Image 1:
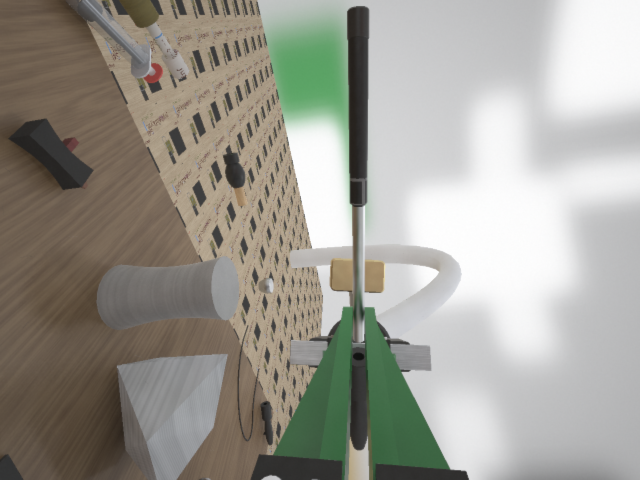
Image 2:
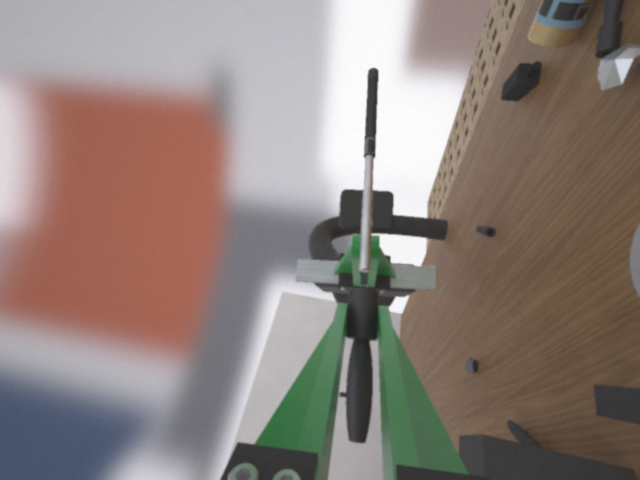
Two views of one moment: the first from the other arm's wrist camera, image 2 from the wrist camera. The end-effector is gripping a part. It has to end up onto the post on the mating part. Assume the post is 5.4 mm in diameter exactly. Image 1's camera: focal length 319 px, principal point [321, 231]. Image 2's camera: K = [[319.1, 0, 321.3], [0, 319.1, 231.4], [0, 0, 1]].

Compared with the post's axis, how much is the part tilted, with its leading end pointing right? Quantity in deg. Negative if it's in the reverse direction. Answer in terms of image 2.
0
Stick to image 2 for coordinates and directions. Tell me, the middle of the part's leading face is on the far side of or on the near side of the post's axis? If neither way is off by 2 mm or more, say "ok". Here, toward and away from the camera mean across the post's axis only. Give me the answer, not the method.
ok
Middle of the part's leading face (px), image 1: [358, 356]
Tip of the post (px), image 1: [358, 339]
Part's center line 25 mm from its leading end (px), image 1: [358, 394]
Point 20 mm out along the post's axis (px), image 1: [358, 371]
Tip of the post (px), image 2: [364, 271]
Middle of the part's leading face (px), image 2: [363, 291]
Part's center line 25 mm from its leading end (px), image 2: [361, 345]
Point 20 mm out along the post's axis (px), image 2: [362, 311]
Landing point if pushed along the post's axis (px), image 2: [364, 271]
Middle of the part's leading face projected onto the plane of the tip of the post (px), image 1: [358, 339]
